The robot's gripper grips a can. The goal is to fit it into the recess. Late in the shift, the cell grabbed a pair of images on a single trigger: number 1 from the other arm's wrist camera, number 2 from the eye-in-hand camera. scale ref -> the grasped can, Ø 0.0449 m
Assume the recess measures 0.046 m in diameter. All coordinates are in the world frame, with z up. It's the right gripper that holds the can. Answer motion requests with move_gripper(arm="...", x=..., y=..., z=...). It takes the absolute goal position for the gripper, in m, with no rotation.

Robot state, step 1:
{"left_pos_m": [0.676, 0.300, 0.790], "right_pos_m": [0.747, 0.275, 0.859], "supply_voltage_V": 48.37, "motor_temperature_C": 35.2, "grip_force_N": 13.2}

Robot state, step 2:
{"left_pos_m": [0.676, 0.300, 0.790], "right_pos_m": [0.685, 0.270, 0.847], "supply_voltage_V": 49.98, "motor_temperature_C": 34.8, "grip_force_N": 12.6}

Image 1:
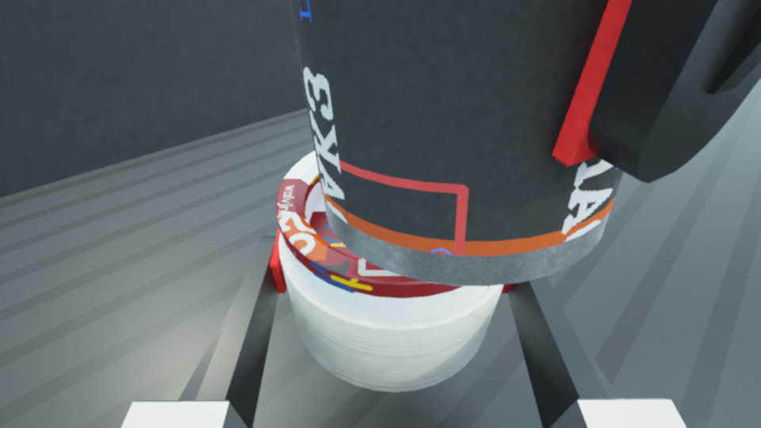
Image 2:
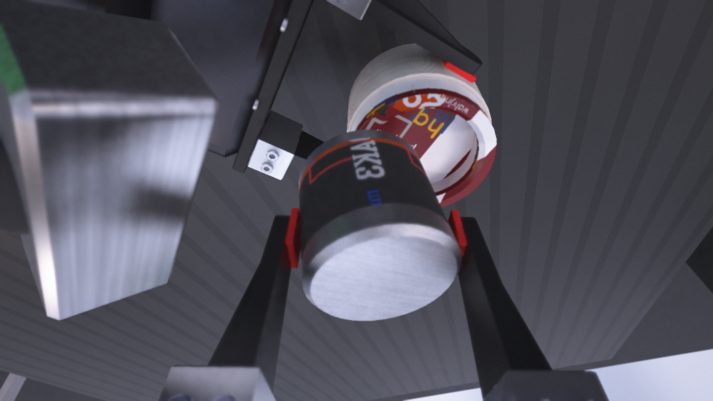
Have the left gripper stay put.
move_gripper(arm="left", x=0.676, y=0.300, z=0.790)
